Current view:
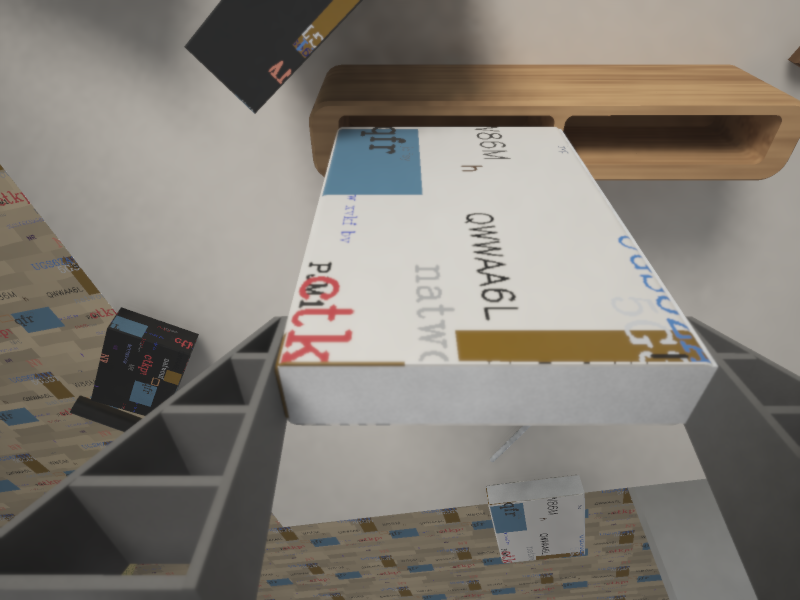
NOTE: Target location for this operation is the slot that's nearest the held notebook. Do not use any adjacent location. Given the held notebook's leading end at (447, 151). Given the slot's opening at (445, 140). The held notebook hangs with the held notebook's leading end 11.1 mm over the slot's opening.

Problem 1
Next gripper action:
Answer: It's lined up and straight, so push it straight in.
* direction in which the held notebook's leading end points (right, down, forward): [0.00, -0.63, 0.77]
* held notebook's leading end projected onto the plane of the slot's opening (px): (445, 140)
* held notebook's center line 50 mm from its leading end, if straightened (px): (458, 214)
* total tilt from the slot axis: 0 degrees
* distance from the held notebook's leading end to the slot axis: 0.0 mm
